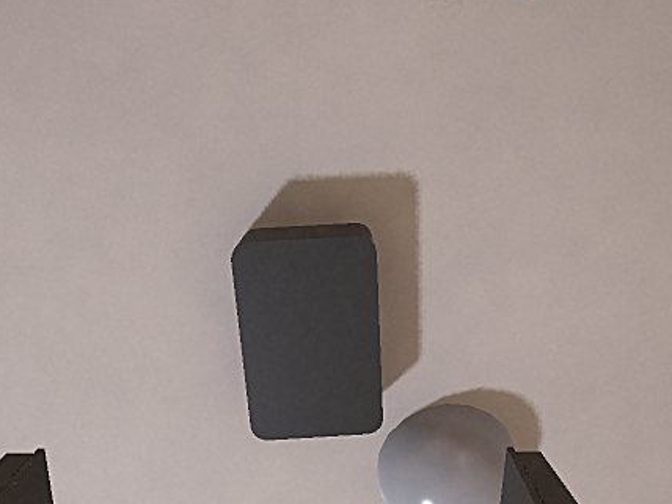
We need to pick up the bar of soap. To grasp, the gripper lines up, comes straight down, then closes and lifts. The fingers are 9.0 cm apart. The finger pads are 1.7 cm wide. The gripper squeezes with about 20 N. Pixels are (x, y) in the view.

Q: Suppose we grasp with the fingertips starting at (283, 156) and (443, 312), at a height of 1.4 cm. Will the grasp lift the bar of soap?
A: No
